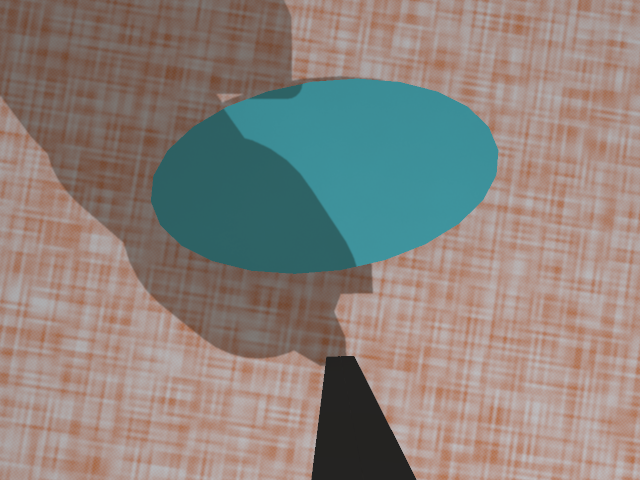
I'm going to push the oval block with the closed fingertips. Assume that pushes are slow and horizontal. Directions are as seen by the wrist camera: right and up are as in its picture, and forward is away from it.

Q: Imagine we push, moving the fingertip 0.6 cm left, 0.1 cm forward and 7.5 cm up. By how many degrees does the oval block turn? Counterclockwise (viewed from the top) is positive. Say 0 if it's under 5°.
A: 0

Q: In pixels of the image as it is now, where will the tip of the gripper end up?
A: (326, 204)

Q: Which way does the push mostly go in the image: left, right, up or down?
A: up

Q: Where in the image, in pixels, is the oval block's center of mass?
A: (325, 181)
